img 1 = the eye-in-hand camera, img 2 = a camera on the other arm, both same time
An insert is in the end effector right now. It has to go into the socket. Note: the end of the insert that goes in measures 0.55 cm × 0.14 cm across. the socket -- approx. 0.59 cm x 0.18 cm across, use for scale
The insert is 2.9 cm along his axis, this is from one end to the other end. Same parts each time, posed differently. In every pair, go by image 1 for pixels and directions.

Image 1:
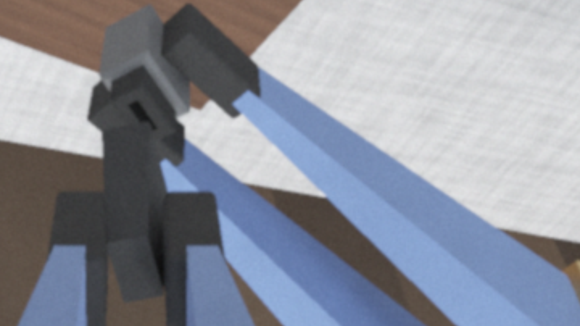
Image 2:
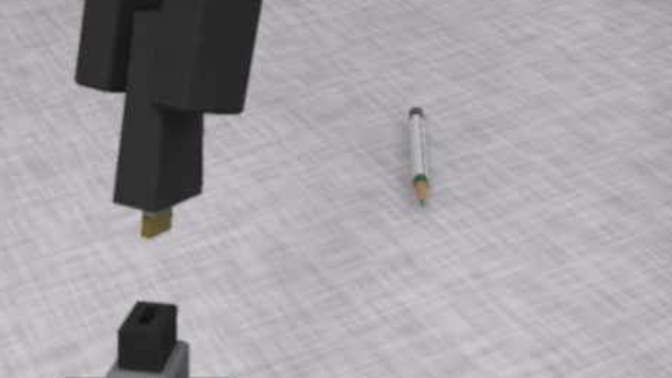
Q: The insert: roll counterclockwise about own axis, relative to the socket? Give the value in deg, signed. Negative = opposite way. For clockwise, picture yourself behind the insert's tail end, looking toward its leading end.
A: -18.5

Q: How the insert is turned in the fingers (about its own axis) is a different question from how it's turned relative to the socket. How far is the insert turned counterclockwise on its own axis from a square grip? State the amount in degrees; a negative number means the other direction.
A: 13.2

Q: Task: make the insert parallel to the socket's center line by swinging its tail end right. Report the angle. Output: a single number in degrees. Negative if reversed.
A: -2.5

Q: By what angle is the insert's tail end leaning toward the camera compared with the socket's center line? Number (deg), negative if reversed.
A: 2.7

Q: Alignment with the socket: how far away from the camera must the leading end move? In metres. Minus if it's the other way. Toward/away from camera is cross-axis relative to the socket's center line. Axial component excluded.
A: 0.0021

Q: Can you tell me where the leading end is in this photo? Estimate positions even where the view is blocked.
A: [135, 144]

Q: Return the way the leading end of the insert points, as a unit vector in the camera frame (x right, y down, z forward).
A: [0.00, -0.44, 0.90]

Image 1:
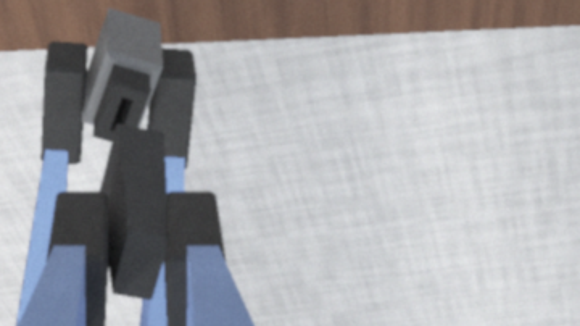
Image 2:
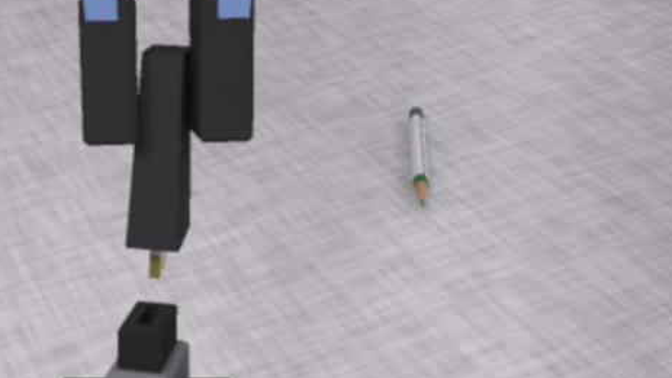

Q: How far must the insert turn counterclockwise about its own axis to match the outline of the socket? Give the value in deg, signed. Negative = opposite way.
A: -4.8

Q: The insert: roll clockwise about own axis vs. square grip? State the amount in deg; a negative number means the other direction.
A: 13.3

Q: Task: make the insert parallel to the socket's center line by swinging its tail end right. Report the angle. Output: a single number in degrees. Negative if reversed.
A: -2.7

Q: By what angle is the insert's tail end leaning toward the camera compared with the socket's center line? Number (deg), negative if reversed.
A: 1.6

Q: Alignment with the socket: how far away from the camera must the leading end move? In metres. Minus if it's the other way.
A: -0.0018

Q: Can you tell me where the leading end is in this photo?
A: [128, 149]

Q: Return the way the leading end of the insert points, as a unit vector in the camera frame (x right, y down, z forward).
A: [-0.05, -0.40, 0.91]

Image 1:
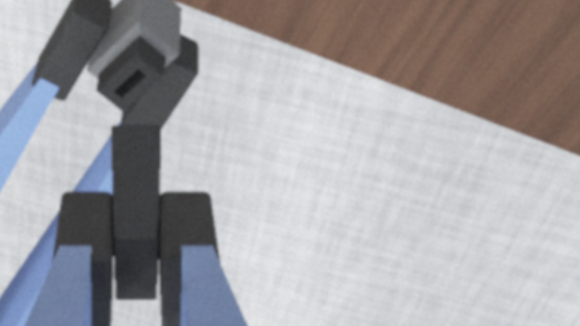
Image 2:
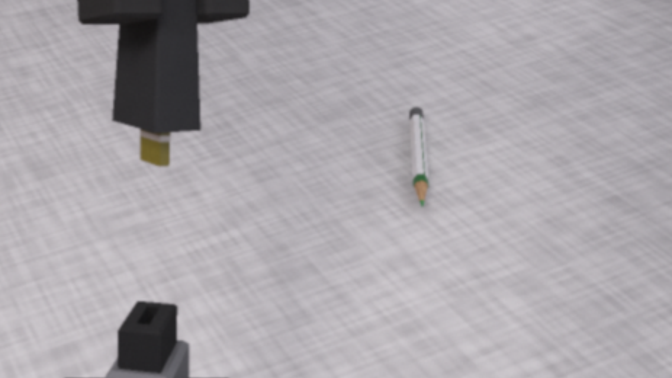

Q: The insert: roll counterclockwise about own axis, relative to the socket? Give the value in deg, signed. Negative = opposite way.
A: 42.4

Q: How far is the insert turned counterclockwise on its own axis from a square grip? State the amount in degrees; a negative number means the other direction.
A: 0.0

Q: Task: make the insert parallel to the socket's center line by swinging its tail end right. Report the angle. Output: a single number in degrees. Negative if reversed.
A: -3.1

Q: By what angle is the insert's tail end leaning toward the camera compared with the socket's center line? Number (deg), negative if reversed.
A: 4.0

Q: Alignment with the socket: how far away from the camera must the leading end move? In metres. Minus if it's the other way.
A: 0.0025

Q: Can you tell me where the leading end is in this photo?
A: [136, 144]

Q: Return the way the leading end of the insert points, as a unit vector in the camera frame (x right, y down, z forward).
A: [0.00, -0.44, 0.90]

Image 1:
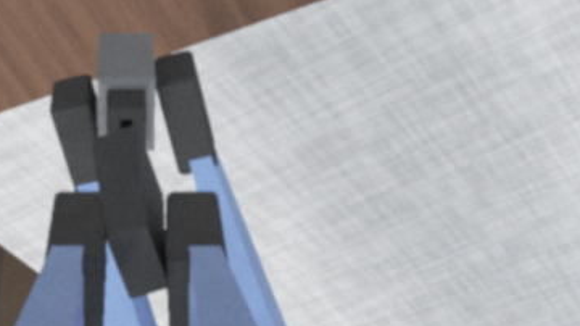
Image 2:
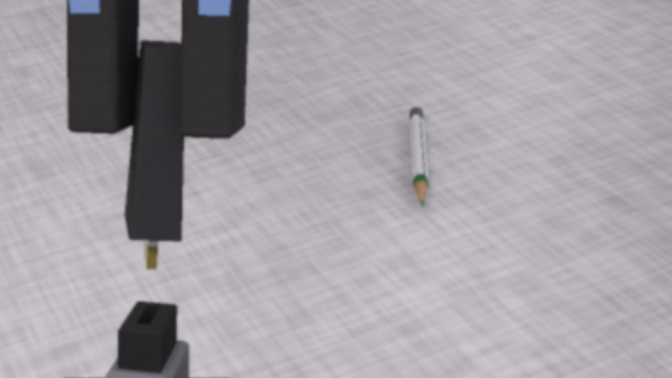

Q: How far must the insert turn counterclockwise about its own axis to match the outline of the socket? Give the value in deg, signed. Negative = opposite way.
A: -18.0

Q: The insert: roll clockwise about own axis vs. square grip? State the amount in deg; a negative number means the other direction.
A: -18.2

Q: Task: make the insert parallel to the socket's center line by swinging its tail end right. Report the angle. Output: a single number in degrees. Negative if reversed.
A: -2.6

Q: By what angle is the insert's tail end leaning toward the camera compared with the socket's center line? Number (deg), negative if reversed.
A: 3.7

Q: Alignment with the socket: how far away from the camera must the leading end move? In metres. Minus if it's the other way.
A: 0.0012

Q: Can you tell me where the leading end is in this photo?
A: [126, 153]

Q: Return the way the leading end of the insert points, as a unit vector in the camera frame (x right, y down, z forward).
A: [-0.05, -0.37, 0.93]
